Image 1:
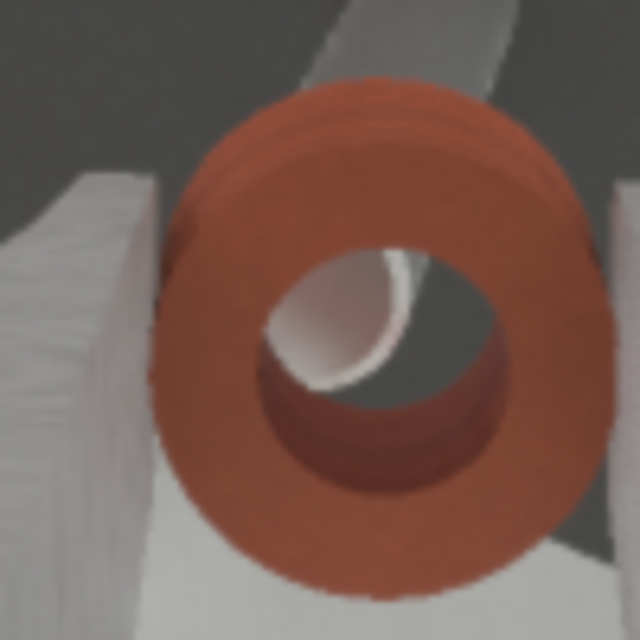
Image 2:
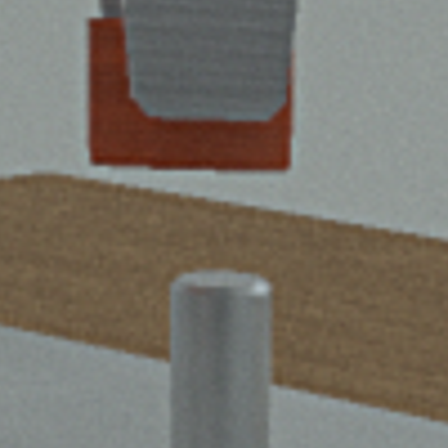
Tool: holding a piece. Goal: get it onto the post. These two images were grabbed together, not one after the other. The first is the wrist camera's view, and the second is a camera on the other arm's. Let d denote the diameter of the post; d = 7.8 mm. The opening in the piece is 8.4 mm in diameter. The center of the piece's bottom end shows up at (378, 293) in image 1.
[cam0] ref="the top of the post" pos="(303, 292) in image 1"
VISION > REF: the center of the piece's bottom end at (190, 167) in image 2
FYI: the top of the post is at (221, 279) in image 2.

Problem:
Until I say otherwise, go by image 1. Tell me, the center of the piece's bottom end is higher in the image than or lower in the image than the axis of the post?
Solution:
higher

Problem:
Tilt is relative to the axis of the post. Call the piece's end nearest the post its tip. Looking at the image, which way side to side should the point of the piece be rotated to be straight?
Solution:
Right

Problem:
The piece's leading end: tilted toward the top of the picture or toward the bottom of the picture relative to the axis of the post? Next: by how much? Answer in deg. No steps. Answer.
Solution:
1 degree up
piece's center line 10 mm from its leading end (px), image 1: (384, 369)
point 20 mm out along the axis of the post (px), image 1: (236, 435)
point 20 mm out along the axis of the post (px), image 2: (223, 3)
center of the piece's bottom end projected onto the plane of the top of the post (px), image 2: (190, 270)
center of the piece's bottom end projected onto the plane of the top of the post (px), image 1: (398, 243)

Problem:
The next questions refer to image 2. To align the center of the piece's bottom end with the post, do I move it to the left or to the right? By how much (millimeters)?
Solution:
2 mm right
